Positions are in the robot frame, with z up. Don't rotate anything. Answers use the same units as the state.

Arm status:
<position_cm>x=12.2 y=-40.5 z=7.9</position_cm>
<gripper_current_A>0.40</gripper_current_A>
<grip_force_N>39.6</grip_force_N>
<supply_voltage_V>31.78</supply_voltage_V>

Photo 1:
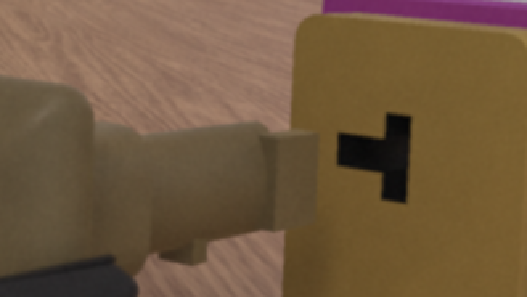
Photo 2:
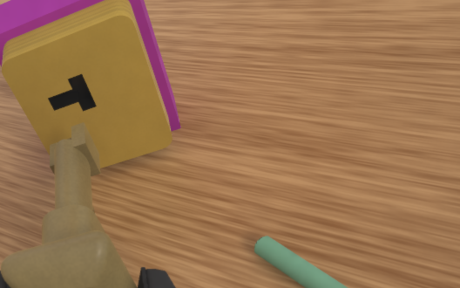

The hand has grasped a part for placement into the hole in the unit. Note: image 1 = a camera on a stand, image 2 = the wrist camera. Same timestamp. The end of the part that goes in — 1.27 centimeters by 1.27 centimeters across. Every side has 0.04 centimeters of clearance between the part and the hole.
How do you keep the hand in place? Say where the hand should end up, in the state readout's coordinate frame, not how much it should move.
x=12.2 y=-40.5 z=7.9
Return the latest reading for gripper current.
0.40 A
